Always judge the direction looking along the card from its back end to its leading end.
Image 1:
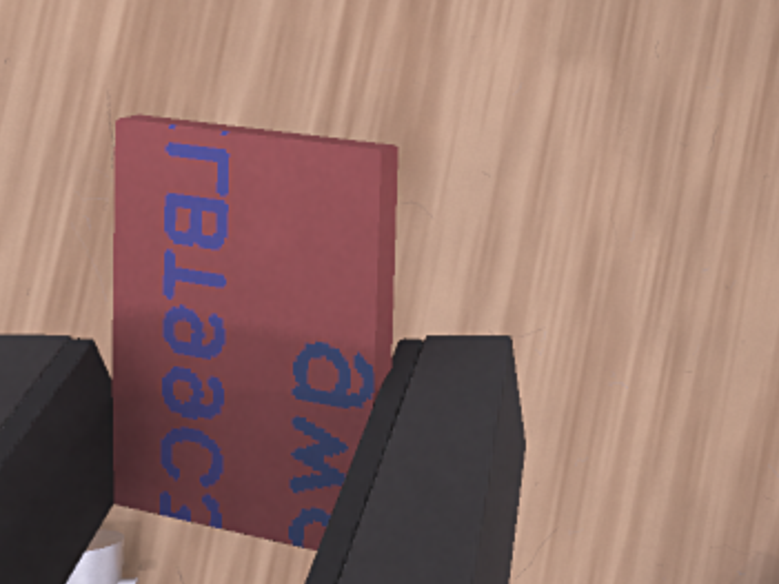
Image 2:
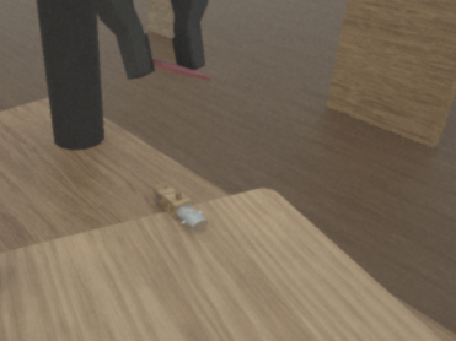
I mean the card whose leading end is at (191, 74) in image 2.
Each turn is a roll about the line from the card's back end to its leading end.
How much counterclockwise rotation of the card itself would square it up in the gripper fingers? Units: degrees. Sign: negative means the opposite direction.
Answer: -16
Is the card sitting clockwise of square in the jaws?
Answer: no
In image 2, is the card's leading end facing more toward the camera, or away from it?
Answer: toward
